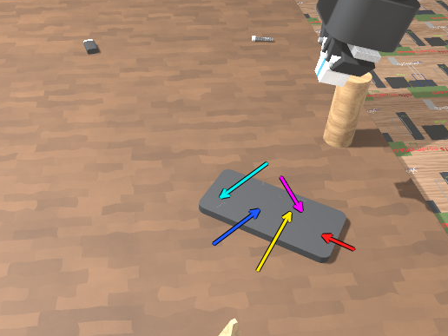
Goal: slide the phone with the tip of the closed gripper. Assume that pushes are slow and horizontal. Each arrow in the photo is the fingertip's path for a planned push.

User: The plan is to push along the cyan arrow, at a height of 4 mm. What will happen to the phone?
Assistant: It slides, and turns counterclockwise by about 35° (seen from above).
